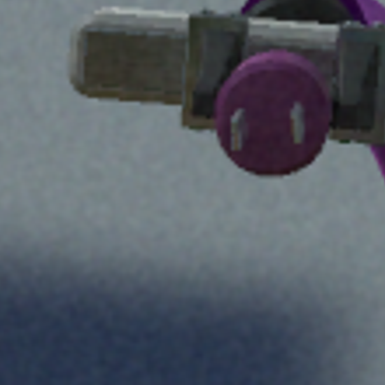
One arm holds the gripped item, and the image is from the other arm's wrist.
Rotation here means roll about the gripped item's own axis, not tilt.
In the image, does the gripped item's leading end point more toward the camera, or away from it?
Toward
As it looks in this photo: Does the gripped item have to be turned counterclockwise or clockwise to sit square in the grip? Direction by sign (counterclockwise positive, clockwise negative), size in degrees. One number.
-10
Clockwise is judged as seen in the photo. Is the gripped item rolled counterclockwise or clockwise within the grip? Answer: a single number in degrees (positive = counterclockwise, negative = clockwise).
+10
